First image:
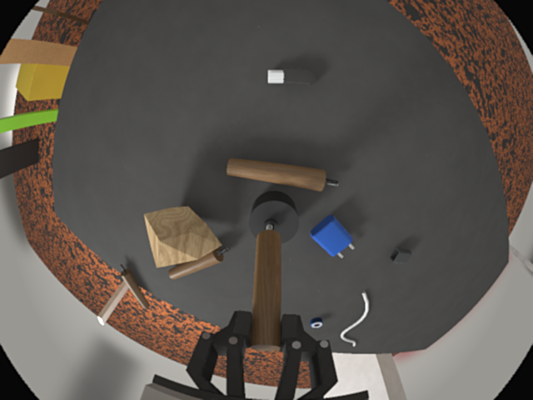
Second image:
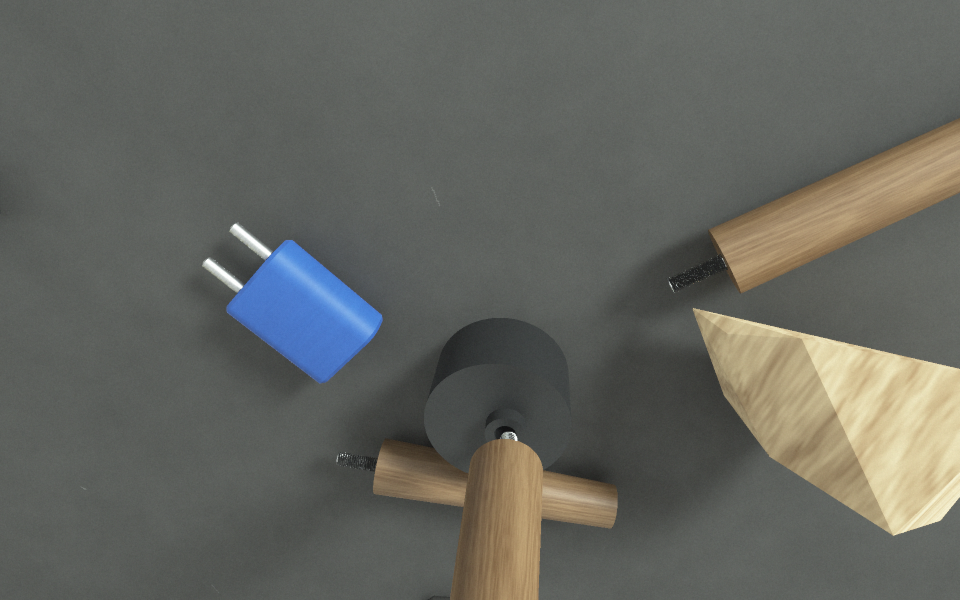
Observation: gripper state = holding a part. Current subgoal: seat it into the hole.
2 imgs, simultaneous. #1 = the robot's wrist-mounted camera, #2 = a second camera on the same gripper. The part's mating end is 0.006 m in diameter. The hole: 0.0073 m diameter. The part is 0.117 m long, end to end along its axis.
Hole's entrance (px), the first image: (270,227)
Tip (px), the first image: (269,226)
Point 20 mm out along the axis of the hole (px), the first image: (270,238)
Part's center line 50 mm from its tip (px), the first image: (268,265)
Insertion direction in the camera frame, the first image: [0.03, -0.37, 0.93]
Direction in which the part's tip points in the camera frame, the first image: [0.03, -0.51, 0.86]
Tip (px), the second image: (508,438)
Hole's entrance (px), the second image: (505,434)
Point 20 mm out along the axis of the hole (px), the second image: (501,478)
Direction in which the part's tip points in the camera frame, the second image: [0.10, -0.32, 0.94]
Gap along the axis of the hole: 1 mm
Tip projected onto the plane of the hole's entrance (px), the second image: (509,437)
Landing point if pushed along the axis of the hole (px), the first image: (269,226)

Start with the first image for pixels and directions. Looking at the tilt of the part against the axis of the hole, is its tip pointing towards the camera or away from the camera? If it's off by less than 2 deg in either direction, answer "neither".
Towards

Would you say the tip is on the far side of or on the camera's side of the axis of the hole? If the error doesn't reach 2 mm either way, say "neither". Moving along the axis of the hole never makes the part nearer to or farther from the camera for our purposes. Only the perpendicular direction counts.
neither

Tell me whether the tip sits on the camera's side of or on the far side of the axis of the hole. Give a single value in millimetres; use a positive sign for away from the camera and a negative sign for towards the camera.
-1

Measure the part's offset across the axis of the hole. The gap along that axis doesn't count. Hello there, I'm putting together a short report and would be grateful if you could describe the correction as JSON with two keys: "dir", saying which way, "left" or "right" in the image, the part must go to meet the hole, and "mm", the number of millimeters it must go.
{"dir": "right", "mm": 1}

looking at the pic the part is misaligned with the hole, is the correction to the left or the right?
to the right
